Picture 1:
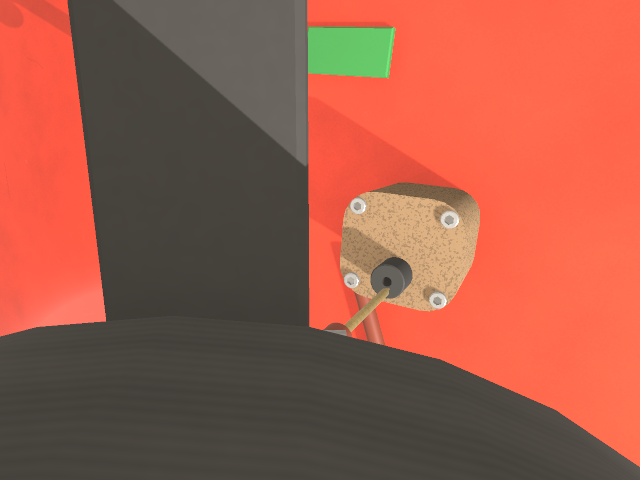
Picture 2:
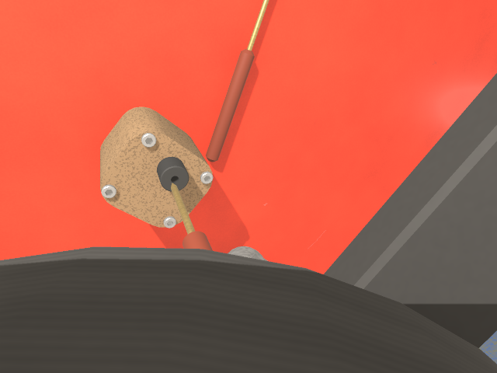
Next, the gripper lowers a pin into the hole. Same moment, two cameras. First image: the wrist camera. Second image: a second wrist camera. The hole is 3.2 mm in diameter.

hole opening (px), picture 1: (386, 281)
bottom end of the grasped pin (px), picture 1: (388, 288)
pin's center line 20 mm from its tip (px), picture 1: (365, 311)
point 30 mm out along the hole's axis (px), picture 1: (350, 314)
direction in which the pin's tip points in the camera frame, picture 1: [0.45, -0.20, 0.87]
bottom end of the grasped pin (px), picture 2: (172, 183)
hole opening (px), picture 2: (174, 179)
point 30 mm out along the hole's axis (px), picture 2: (191, 219)
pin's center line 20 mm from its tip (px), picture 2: (182, 210)
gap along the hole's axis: 5.8 mm
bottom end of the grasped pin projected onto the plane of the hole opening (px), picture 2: (169, 176)
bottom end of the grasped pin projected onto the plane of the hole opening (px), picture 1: (394, 283)
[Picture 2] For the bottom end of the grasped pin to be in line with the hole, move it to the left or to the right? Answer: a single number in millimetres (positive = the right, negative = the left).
1.5
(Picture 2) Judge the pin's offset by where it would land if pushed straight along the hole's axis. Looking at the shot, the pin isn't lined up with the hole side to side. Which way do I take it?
Right
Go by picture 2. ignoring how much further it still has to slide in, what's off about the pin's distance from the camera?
it's too close
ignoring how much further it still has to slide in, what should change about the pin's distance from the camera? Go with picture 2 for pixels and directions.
make it farther
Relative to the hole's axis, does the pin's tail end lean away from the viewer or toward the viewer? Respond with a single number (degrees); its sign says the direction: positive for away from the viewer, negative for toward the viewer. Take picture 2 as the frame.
0.0
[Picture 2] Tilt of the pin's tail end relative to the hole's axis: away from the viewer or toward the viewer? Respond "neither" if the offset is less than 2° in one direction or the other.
neither
